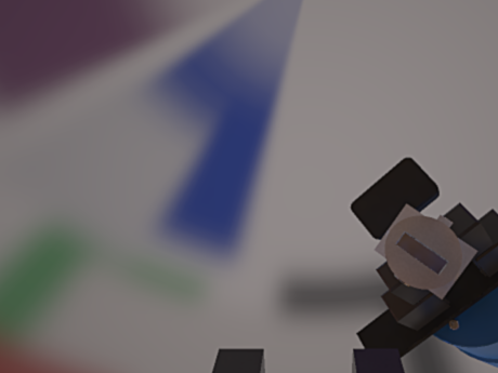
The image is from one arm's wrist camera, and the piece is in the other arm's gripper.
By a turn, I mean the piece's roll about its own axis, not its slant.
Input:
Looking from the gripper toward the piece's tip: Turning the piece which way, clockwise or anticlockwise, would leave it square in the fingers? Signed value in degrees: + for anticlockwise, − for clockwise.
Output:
+15

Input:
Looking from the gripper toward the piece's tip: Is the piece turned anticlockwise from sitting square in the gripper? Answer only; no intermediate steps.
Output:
No

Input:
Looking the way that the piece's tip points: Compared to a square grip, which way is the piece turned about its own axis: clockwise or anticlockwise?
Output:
Clockwise

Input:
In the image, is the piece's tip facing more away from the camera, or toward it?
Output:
Toward

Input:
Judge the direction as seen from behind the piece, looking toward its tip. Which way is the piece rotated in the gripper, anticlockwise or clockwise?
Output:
Clockwise
